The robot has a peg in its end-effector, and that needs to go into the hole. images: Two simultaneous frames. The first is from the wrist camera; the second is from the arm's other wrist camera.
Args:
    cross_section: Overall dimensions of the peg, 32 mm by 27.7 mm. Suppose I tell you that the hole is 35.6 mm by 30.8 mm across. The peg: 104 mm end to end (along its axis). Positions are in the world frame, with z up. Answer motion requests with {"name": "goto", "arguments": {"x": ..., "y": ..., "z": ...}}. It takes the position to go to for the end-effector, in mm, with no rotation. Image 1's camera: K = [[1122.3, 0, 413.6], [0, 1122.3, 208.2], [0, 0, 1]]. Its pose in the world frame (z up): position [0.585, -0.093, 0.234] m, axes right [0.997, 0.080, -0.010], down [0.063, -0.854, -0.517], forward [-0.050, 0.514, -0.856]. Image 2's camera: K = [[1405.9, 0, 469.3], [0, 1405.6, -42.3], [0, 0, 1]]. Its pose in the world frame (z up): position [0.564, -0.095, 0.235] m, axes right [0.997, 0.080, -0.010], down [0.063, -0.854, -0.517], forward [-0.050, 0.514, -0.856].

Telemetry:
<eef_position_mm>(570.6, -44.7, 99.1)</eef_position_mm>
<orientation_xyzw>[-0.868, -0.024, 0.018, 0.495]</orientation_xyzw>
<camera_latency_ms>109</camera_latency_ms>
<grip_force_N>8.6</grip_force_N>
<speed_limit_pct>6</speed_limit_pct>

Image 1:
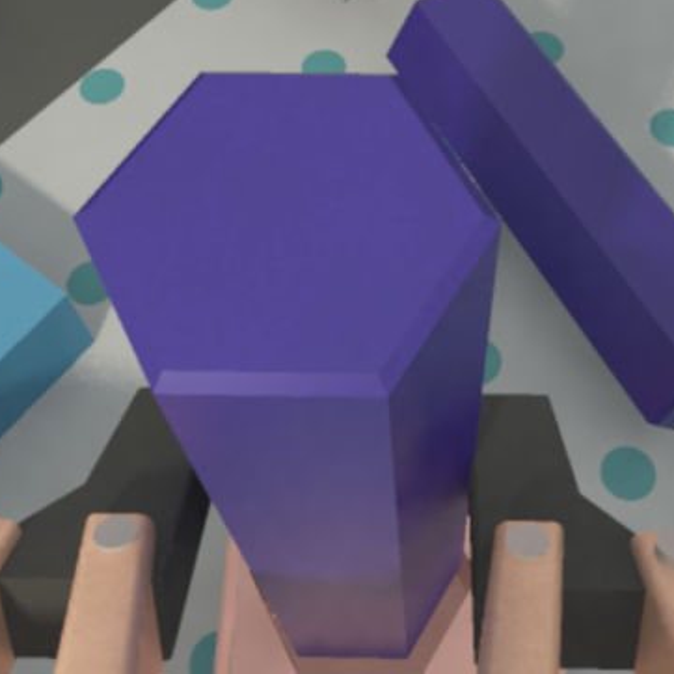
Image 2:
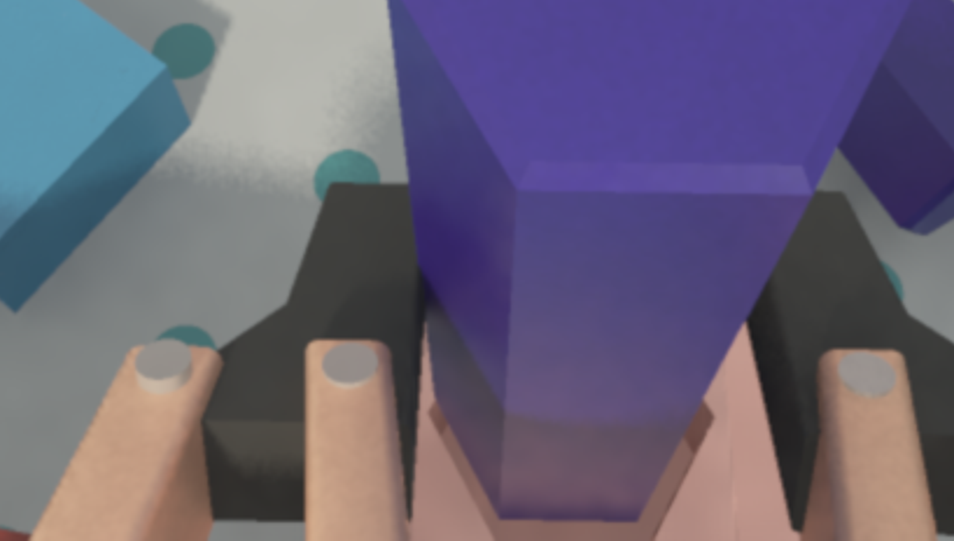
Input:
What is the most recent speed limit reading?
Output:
6%

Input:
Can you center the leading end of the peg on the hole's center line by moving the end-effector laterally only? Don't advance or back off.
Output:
{"name": "goto", "arguments": {"x": 571.5, "y": -45.4, "z": 99.1}}
